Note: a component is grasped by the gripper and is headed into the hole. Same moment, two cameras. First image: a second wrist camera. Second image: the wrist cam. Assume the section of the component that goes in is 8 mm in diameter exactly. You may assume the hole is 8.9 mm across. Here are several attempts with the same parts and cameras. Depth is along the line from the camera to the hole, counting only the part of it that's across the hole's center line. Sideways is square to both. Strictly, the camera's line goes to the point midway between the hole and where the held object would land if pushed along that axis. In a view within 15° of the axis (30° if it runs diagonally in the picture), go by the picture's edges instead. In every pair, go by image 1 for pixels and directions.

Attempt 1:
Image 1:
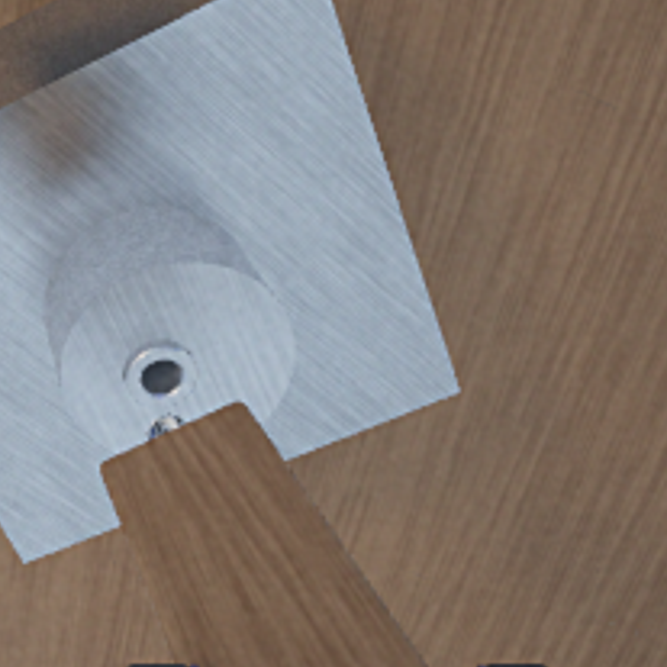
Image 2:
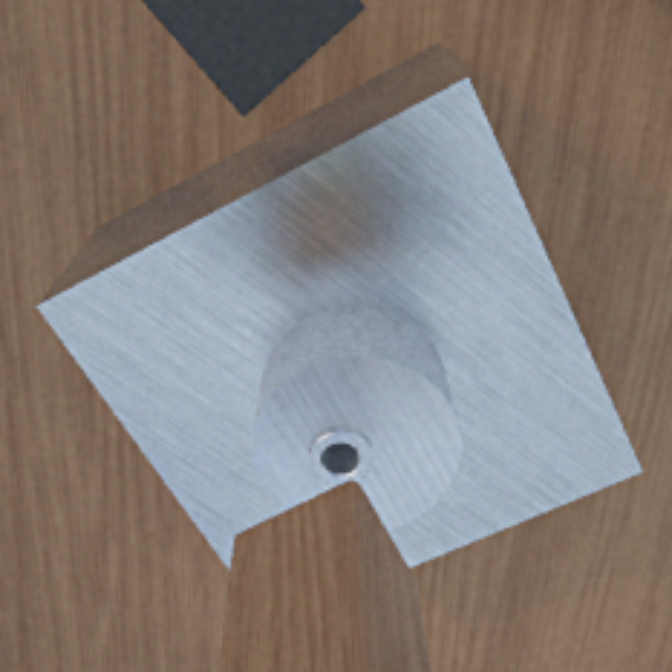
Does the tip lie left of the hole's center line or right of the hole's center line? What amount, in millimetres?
left, 3.2 mm
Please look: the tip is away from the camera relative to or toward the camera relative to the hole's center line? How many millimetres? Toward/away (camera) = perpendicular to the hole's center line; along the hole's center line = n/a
toward, 1.7 mm
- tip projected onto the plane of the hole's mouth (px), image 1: [145, 378]

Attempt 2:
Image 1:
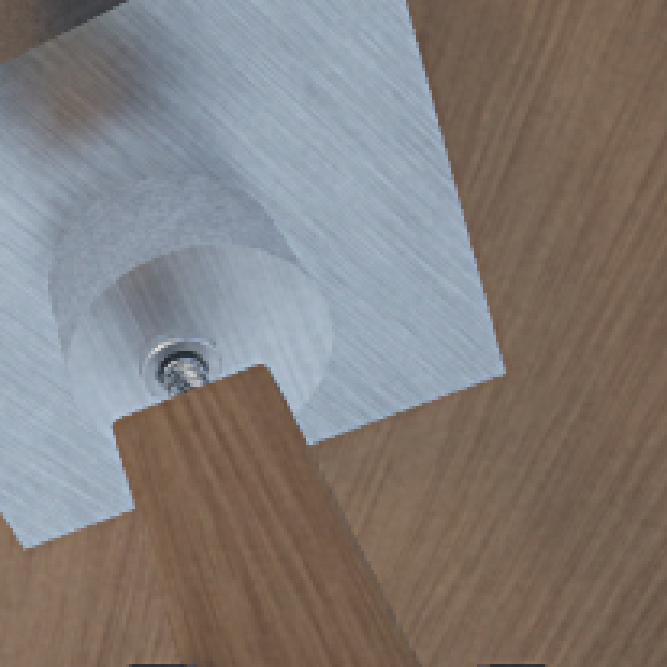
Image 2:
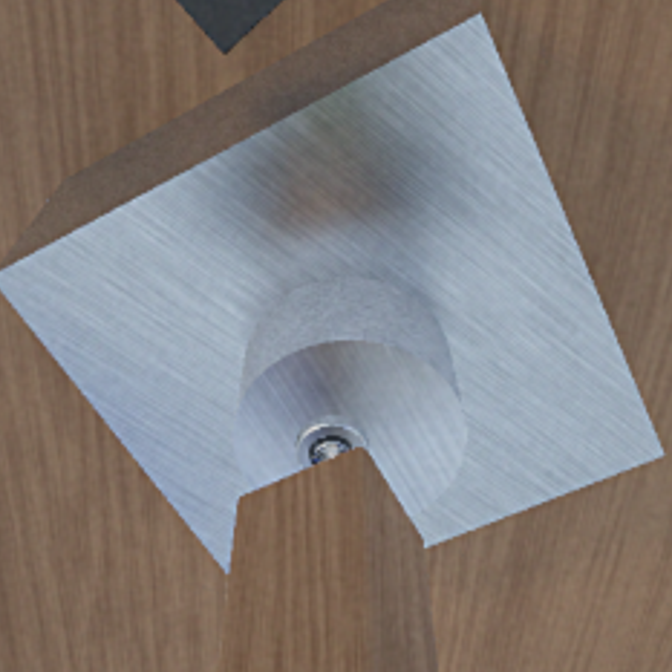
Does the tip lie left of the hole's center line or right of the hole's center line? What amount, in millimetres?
0.0 mm
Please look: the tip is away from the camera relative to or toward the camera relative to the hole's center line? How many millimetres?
0.0 mm
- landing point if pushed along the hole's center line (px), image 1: [182, 372]

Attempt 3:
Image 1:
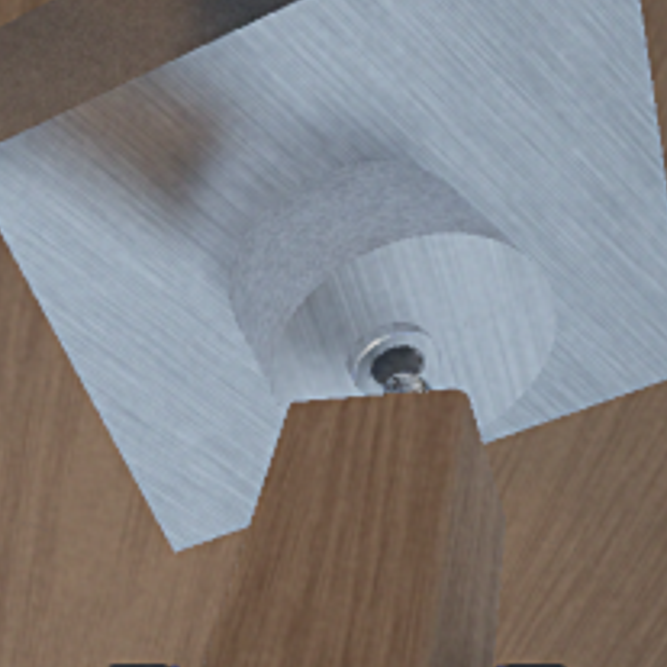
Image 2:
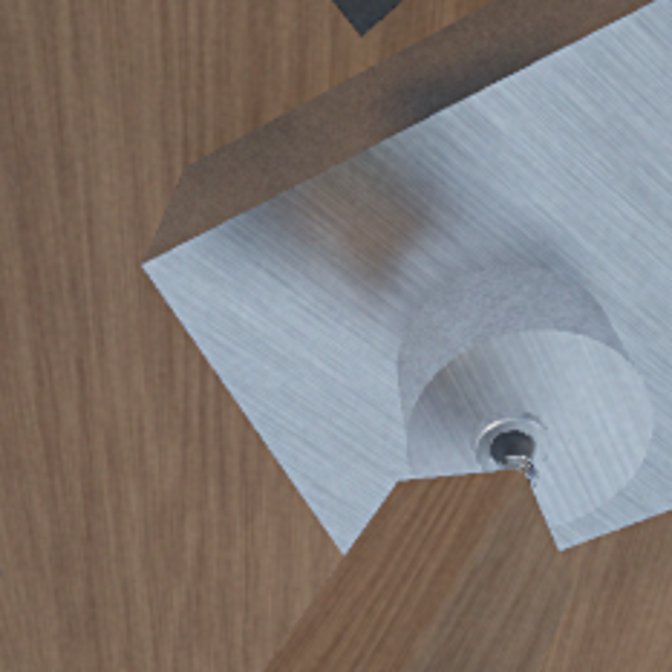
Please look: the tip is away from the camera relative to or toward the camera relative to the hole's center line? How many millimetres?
away, 2.9 mm
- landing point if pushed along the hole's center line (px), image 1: [401, 379]

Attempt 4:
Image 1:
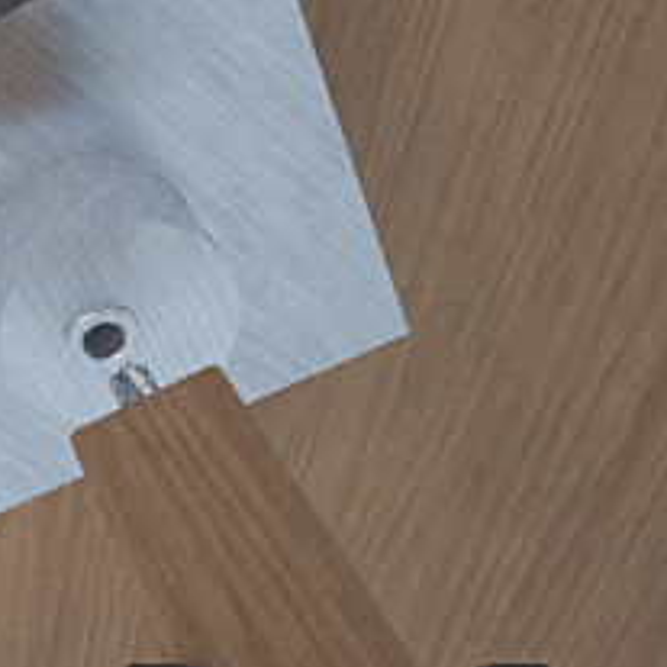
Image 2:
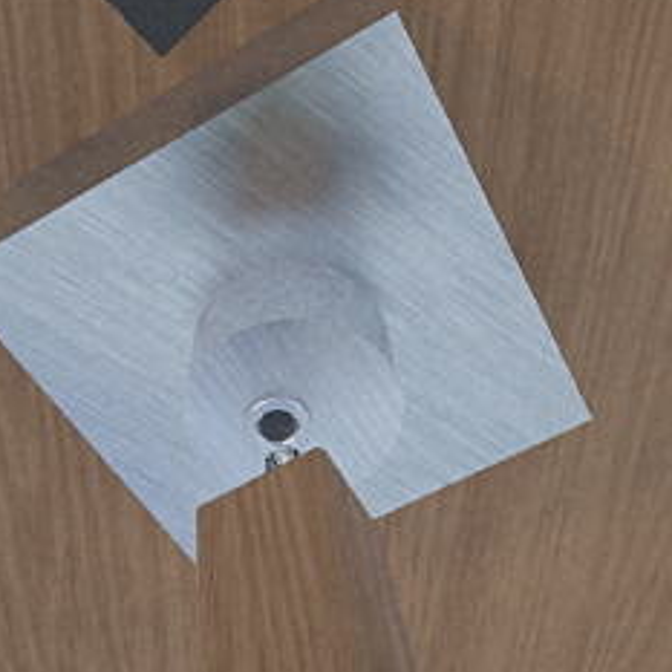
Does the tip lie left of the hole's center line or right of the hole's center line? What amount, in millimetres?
right, 1.7 mm
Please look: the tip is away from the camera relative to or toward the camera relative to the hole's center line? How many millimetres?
toward, 1.3 mm
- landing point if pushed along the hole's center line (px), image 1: [110, 334]
